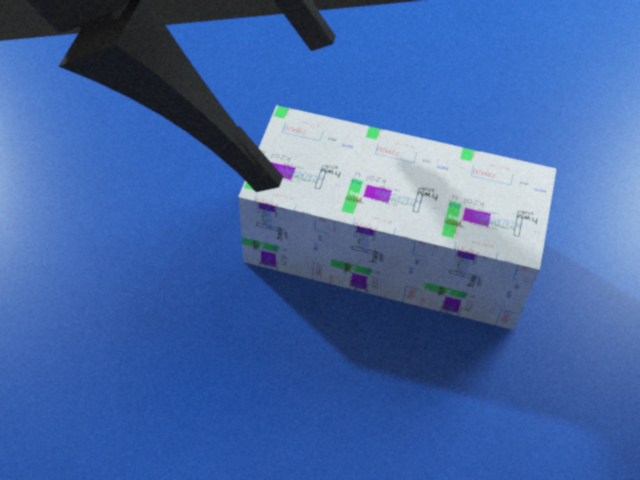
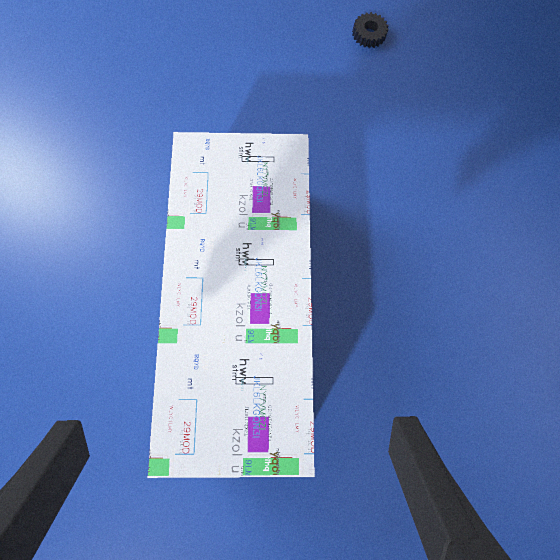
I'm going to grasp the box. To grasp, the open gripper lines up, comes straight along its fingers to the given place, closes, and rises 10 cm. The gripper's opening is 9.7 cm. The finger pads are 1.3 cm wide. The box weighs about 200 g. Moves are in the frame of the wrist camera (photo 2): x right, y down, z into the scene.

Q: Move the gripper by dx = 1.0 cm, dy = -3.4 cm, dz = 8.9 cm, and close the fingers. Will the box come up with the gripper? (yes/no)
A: no

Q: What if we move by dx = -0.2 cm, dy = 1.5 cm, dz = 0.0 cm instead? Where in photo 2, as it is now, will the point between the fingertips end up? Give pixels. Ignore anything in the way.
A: (234, 482)

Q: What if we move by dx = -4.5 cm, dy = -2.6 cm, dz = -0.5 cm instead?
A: (90, 359)

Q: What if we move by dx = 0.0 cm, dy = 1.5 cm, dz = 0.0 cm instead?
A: (239, 483)
